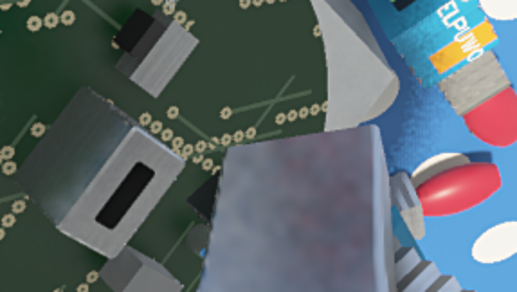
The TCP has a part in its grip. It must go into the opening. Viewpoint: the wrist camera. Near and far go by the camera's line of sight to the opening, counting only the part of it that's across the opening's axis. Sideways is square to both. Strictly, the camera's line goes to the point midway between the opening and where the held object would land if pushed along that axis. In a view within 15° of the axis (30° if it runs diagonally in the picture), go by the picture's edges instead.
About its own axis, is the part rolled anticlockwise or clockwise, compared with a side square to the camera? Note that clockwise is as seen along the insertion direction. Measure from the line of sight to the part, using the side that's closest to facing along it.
clockwise

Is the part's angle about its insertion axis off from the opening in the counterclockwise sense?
No.

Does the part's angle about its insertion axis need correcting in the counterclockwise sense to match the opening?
Yes.

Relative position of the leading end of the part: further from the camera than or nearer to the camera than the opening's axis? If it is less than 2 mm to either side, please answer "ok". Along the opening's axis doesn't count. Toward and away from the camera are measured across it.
ok

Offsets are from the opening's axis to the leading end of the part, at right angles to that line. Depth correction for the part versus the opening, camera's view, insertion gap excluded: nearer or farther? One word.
nearer
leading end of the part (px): [216, 183]
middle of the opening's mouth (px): [125, 195]
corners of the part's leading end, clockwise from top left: [185, 199], [236, 153], [247, 167], [196, 213]
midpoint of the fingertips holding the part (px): [329, 244]
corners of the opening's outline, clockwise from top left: [138, 159], [157, 172], [112, 231], [92, 219]
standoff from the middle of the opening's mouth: 11 mm
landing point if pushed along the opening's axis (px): [173, 148]
